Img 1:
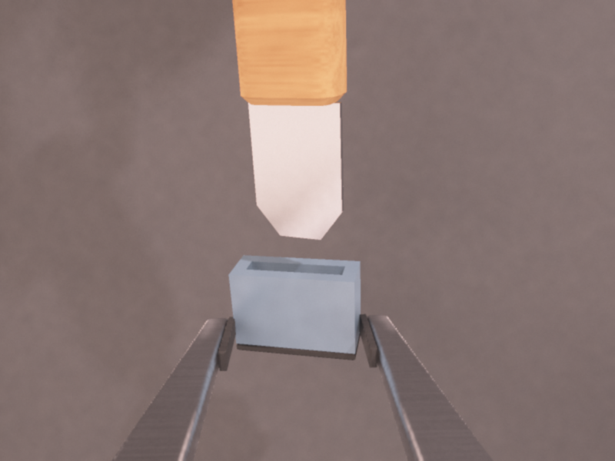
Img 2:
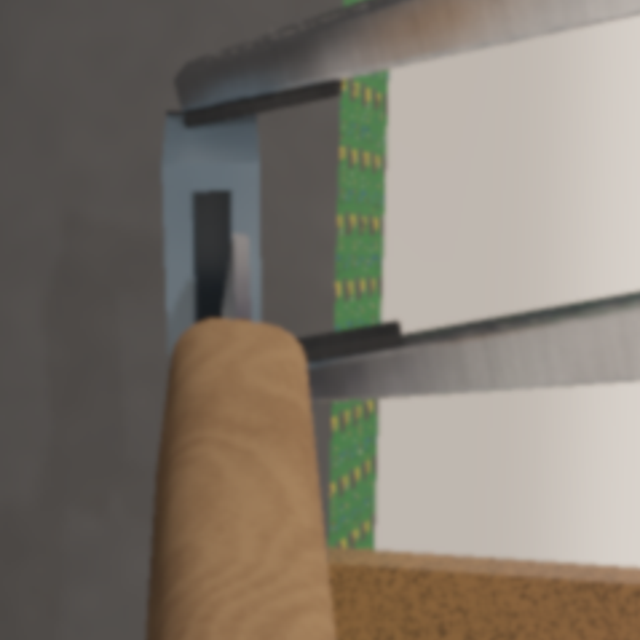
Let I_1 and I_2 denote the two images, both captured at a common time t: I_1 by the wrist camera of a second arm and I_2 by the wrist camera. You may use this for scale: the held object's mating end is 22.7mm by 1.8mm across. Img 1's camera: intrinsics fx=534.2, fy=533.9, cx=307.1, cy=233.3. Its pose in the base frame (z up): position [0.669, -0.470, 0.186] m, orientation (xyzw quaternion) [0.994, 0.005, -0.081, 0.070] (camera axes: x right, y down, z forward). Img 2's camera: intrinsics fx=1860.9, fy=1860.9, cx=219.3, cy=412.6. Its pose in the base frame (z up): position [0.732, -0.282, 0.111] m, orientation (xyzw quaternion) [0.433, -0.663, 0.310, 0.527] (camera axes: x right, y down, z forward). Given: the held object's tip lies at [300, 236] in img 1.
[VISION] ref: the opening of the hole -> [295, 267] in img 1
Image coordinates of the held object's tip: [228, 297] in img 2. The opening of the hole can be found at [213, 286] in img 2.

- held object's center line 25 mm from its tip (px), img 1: [295, 140]
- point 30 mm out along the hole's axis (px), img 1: [289, 158]
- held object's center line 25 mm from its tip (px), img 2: [229, 380]
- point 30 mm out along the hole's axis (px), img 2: [212, 382]
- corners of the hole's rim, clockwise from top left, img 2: [191, 191], [231, 190], [234, 377], [195, 377]
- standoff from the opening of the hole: 10 mm
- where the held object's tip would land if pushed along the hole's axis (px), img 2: [227, 268]
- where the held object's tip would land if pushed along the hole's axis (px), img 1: [302, 271]
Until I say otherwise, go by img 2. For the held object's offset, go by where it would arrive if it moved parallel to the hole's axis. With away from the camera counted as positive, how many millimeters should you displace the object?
2 mm
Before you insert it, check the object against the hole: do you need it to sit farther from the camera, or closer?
Farther
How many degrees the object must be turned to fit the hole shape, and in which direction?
8° counterclockwise
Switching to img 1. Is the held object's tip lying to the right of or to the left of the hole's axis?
right
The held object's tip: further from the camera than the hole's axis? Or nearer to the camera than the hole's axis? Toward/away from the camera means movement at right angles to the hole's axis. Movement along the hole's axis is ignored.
nearer
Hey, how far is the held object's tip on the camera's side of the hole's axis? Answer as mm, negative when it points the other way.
2
